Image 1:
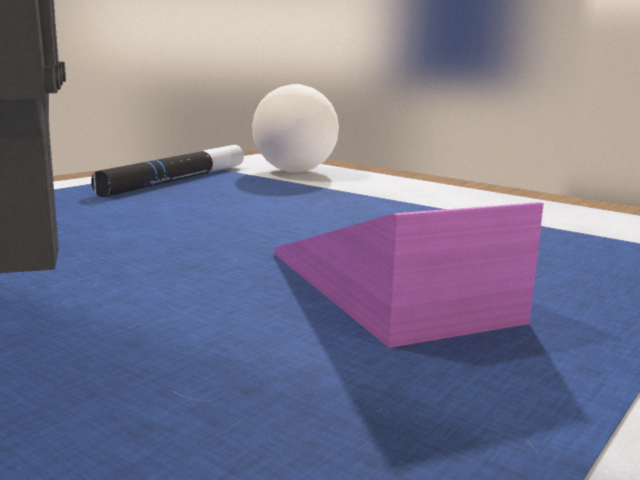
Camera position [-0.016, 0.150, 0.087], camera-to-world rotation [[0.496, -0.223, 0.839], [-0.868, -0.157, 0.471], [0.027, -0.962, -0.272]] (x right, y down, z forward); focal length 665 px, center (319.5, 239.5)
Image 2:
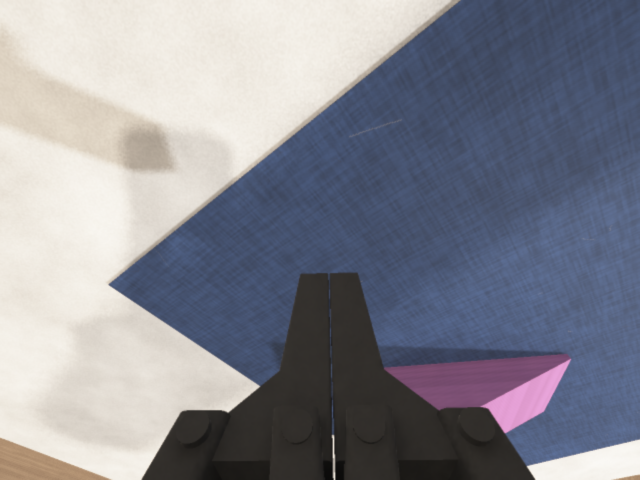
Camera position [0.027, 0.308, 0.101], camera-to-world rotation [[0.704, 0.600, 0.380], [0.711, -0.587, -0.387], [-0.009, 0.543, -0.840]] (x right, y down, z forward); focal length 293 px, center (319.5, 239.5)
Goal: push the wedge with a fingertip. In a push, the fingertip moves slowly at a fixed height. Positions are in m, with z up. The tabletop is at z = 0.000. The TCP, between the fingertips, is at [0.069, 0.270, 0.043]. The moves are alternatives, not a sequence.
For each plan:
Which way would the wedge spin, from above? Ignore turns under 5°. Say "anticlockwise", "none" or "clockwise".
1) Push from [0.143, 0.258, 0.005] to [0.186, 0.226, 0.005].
anticlockwise
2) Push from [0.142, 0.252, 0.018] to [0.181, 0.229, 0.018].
anticlockwise
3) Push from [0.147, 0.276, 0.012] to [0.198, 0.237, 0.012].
none
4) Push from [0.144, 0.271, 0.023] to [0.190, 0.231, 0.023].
anticlockwise
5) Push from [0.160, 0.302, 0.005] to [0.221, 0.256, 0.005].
clockwise
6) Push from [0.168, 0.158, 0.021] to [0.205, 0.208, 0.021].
anticlockwise
